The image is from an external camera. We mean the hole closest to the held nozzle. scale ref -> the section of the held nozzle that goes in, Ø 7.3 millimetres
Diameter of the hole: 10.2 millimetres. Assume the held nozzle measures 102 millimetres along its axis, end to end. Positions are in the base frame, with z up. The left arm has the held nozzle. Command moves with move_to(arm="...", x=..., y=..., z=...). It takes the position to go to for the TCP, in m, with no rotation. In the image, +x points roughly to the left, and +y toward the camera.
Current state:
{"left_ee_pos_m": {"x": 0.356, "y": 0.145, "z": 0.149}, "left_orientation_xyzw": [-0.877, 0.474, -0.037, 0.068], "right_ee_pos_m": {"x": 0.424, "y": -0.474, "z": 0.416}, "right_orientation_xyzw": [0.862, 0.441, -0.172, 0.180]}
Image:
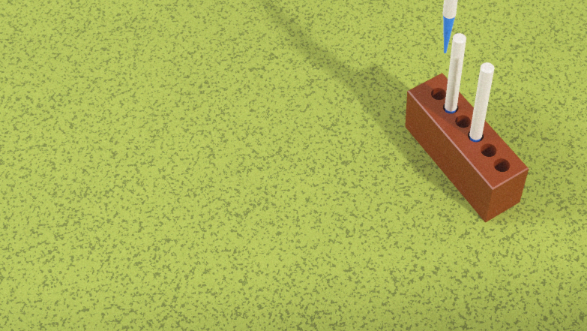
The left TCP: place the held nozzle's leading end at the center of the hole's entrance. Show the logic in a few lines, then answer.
Now at {"x": 0.356, "y": 0.145, "z": 0.149}
Move by {"x": 0.001, "y": 0.003, "z": -0.039}
x: 0.356 + 0.001 = 0.357
y: 0.145 + 0.003 = 0.148
z: 0.149 - 0.039 = 0.110
Answer: move_to(arm="left", x=0.357, y=0.148, z=0.110)
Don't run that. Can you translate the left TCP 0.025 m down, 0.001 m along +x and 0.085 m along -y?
move_to(arm="left", x=0.357, y=0.060, z=0.124)
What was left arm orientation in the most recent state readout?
[-0.877, 0.474, -0.037, 0.068]
